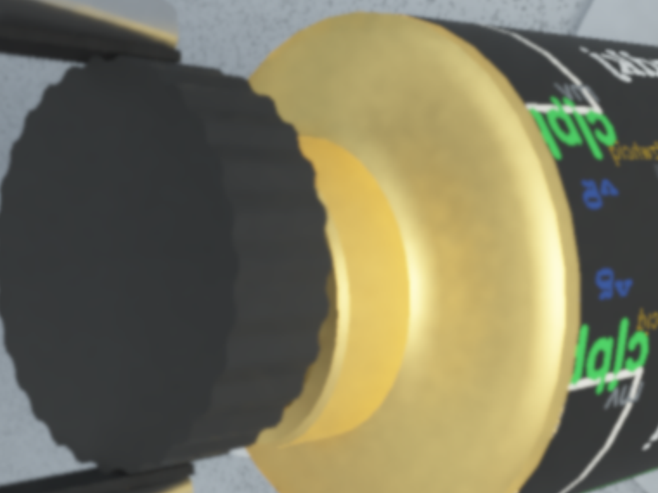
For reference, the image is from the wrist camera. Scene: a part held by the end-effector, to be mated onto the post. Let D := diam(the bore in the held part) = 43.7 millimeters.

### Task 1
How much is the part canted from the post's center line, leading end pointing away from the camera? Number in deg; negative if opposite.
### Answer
5
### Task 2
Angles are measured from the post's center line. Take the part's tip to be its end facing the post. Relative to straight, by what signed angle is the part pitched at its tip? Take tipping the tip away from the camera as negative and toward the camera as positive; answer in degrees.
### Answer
-5°
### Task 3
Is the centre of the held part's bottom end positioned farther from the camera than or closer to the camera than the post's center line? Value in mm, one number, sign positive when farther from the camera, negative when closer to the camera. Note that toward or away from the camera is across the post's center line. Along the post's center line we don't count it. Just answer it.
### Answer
-6.1
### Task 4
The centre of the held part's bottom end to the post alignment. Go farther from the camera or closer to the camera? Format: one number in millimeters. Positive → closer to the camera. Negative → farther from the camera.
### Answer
-6.1
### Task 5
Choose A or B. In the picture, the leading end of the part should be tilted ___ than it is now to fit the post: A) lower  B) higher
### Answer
B
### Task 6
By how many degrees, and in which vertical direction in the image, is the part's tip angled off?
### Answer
2° down
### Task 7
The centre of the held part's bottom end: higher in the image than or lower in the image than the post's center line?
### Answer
higher
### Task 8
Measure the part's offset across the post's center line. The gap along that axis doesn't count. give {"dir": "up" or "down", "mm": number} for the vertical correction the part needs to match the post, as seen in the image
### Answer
{"dir": "down", "mm": 4.6}
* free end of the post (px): (239, 293)
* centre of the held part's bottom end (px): (192, 262)
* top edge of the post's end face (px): (226, 143)
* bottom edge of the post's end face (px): (252, 443)
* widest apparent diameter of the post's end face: 302 px
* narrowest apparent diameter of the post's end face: 179 px
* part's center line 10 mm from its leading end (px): (125, 264)
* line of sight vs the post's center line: 54°
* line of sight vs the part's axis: 51°
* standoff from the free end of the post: 11.2 mm
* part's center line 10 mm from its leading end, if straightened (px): (121, 267)
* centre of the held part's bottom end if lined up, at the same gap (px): (168, 300)
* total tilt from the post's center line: 6°
